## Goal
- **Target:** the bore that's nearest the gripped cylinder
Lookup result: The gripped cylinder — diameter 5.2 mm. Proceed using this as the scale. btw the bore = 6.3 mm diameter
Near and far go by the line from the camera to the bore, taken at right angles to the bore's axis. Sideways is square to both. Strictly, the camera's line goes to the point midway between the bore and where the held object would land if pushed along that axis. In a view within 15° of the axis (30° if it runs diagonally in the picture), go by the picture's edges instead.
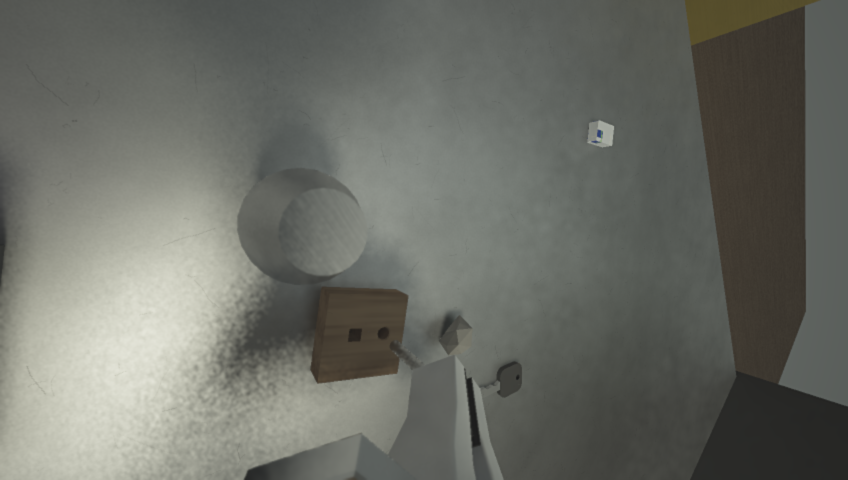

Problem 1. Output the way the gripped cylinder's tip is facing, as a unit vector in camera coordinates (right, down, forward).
[-0.53, -0.15, 0.84]

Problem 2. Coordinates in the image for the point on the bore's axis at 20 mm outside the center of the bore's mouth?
(402, 348)

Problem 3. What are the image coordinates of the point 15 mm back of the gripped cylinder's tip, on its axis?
(409, 359)

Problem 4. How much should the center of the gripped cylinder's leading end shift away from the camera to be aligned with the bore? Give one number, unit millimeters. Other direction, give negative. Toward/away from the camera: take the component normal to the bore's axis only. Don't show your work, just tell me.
-3

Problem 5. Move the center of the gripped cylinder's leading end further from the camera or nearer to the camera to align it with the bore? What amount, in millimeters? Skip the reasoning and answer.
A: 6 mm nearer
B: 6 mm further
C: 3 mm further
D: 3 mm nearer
D

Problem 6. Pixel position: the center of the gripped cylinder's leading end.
(394, 345)

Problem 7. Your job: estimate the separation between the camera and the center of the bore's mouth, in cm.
16.6 cm

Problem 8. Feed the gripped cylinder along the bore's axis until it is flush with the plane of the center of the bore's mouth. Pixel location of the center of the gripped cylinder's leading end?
(385, 338)

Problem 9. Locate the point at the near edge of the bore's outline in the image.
(379, 330)

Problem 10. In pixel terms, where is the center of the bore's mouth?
(383, 333)

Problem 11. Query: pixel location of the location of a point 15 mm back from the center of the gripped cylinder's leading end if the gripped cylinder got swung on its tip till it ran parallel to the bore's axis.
(409, 357)

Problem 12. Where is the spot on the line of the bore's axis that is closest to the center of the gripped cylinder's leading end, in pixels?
(392, 340)

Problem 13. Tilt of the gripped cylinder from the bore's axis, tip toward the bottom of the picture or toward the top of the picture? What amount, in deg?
Up, 2°

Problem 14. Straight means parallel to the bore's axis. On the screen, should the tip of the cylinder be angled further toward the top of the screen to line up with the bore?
No
